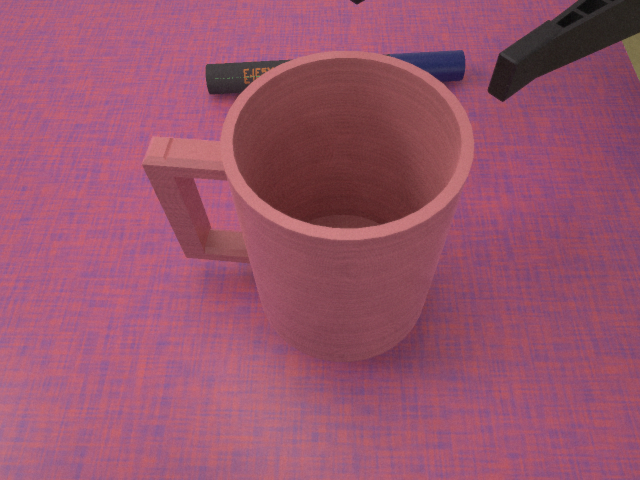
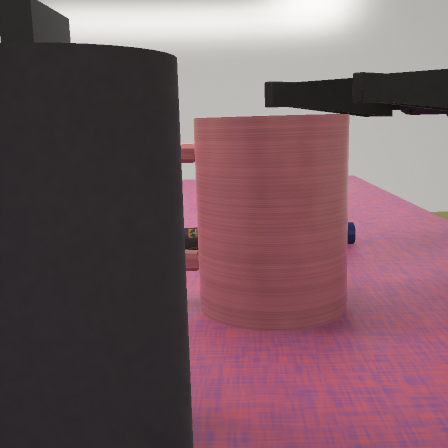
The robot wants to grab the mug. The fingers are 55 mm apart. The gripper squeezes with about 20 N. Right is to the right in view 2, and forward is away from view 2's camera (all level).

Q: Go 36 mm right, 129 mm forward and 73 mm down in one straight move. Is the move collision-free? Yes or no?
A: Yes
